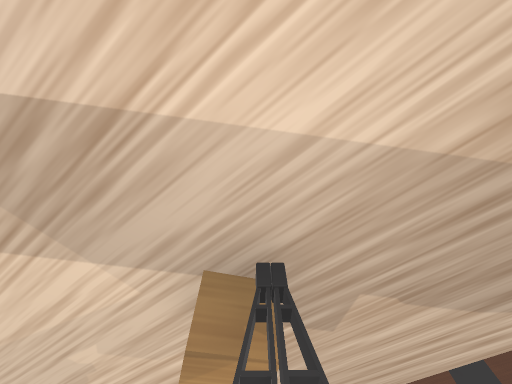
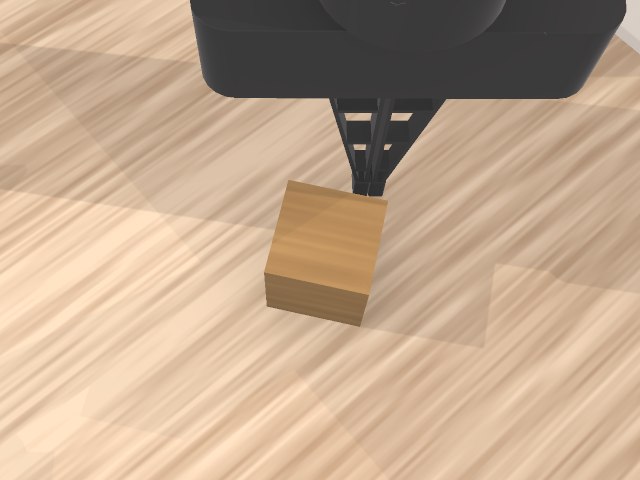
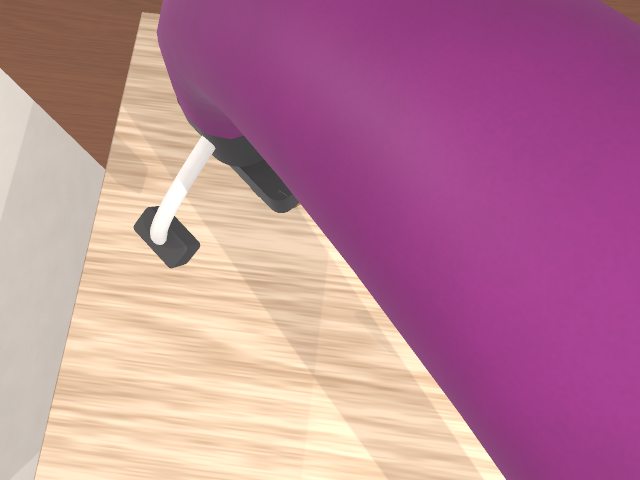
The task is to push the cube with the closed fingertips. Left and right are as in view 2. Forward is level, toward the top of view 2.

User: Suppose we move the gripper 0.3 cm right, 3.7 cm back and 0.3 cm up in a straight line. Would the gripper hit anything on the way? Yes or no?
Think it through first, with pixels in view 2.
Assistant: Path of the gripper's tip: (367, 184) to (376, 253)
Height above the table: 1.3 cm to 1.6 cm
After 1.6 cm, a finger hits the cube at (358, 225).
Answer: Yes
